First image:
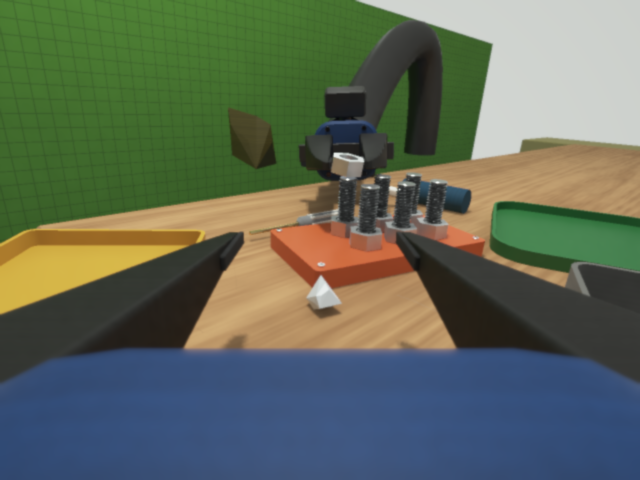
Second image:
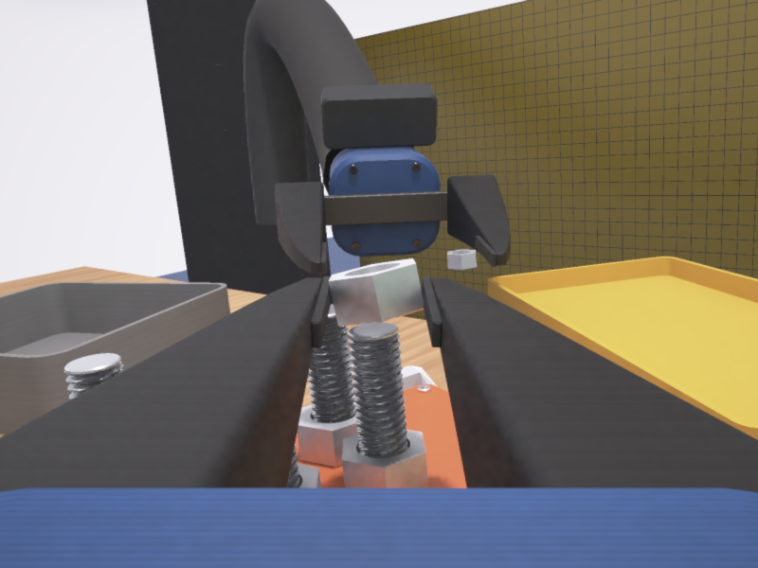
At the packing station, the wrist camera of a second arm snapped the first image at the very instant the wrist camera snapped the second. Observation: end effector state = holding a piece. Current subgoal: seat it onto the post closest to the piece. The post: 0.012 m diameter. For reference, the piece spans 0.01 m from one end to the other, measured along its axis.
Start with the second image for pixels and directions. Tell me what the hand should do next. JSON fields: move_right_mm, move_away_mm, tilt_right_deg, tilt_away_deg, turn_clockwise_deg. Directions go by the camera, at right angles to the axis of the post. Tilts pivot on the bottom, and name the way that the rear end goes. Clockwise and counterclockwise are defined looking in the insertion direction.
{"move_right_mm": -2.1, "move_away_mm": -0.6, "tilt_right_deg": 7, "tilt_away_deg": -5, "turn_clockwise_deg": 0}
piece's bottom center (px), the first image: [345, 172]
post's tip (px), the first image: [348, 177]
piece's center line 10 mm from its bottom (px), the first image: [348, 157]
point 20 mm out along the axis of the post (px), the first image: [350, 146]
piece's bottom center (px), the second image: [381, 313]
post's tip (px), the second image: [373, 329]
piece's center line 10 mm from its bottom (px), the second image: [372, 270]
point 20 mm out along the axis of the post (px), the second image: [365, 241]
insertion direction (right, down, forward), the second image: [0.08, 0.97, 0.23]
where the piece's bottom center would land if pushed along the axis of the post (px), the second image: [382, 327]
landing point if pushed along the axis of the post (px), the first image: [345, 177]
